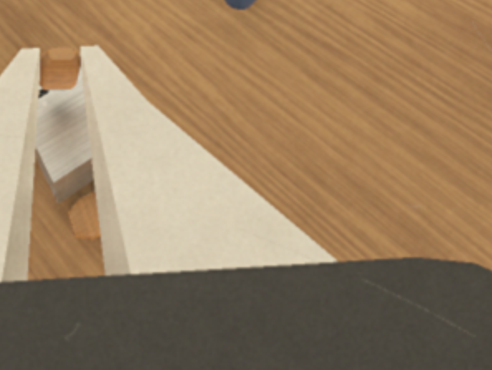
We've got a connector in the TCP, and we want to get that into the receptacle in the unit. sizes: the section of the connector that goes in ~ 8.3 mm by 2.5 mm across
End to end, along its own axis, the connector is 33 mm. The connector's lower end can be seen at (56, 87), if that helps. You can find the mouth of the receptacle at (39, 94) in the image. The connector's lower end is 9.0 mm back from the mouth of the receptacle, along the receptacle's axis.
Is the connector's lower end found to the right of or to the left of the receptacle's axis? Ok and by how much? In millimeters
right, 7.1 mm
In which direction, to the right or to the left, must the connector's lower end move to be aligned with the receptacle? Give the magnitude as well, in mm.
left, 7.1 mm
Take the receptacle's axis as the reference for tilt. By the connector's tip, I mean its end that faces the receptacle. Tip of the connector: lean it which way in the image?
Right
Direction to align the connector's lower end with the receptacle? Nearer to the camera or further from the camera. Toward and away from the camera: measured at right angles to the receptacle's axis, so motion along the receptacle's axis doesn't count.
further
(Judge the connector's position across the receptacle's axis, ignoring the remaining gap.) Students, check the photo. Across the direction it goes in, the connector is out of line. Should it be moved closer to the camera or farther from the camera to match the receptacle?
Farther
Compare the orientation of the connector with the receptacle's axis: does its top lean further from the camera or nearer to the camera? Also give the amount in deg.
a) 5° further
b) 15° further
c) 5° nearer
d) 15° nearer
c
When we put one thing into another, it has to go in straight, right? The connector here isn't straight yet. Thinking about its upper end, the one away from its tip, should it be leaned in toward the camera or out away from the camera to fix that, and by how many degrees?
Out away from the camera, 5 degrees.
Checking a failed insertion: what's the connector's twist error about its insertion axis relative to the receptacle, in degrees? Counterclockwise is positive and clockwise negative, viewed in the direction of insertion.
-27°
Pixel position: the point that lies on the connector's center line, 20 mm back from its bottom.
(59, 67)
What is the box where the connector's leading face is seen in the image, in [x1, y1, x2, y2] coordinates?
[46, 83, 67, 90]
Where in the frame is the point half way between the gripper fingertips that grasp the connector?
(60, 57)
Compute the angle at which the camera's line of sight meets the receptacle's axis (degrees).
23°
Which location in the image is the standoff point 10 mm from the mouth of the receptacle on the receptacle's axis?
(37, 83)
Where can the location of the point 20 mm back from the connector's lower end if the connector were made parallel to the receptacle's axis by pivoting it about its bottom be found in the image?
(53, 64)
